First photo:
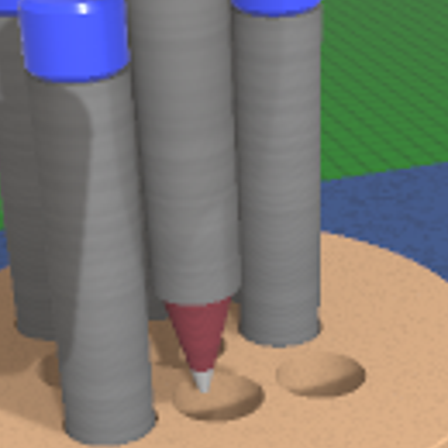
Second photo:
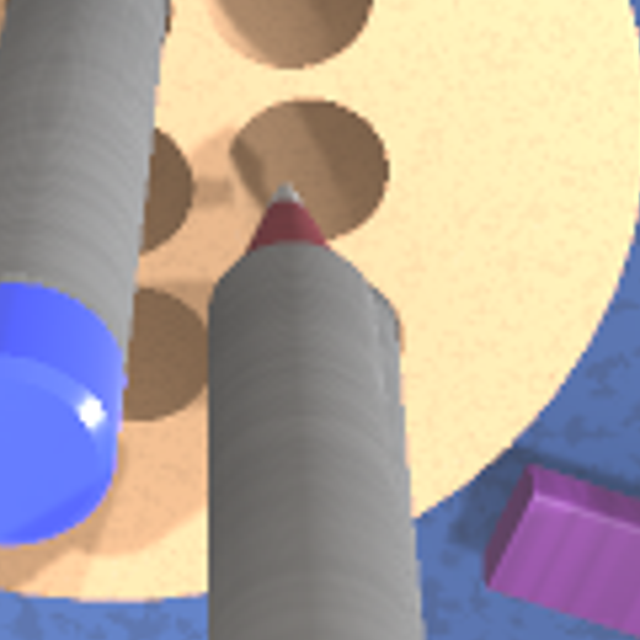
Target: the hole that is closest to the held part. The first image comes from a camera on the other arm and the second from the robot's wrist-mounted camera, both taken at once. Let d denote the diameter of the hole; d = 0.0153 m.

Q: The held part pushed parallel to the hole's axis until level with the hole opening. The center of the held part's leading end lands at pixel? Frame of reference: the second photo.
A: [284, 189]
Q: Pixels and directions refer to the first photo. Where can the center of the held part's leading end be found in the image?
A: [203, 391]
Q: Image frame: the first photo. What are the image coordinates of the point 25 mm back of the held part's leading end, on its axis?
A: [194, 256]
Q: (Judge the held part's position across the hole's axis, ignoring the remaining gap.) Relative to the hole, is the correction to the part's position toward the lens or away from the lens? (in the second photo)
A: Toward the lens
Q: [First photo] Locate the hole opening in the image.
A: [218, 396]
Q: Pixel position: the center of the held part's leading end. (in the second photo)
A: [284, 190]
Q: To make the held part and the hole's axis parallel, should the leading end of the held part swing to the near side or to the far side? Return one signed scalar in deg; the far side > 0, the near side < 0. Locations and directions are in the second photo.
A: 2
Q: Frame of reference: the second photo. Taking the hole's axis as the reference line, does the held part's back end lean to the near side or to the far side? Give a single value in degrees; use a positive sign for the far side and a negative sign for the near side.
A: 2
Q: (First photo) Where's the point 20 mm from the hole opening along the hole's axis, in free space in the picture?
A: [213, 287]
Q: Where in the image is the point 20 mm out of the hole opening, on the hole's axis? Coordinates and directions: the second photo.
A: [309, 286]
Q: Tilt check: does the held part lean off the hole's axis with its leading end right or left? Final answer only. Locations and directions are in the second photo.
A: Left
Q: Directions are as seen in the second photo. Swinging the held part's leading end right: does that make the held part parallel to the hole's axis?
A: Yes
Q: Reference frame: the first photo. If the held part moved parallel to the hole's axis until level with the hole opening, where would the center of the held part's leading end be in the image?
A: [203, 392]
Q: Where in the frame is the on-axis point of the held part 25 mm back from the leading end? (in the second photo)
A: [293, 346]
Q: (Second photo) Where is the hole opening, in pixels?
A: [307, 171]
